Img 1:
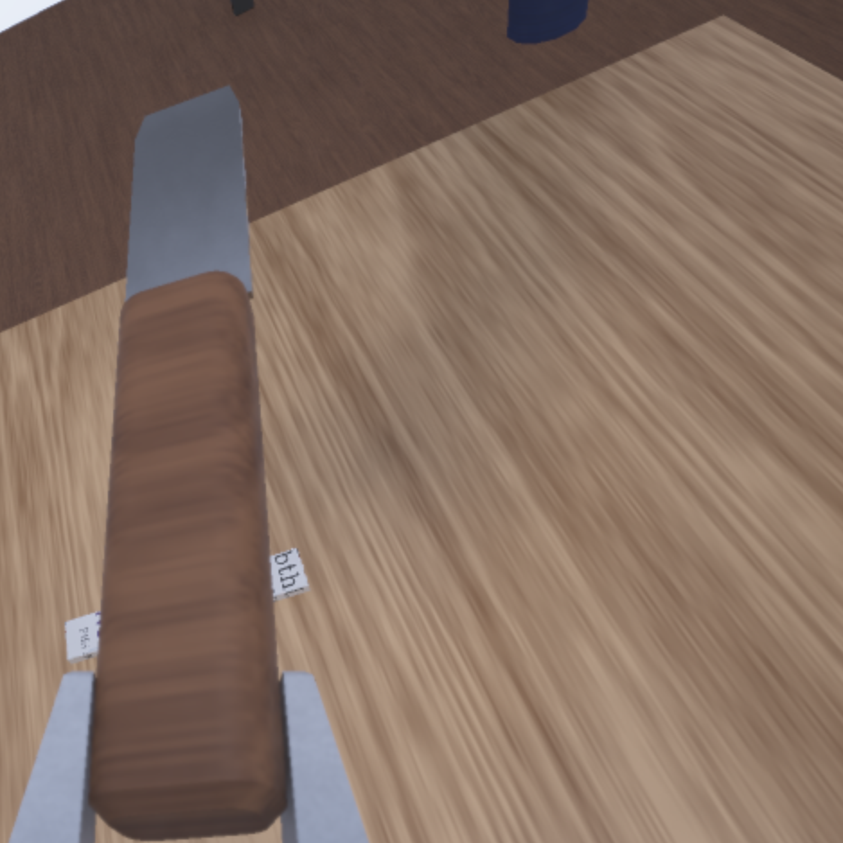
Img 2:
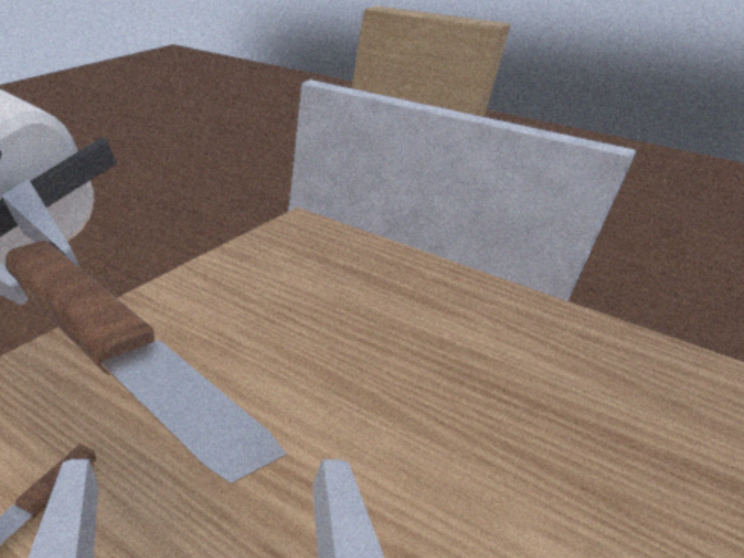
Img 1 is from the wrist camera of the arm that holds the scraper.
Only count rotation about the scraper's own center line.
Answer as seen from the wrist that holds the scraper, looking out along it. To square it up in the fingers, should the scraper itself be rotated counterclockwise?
No

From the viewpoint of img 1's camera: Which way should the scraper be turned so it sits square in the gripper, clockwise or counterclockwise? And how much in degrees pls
Clockwise, 17°

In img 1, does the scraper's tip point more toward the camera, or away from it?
Away
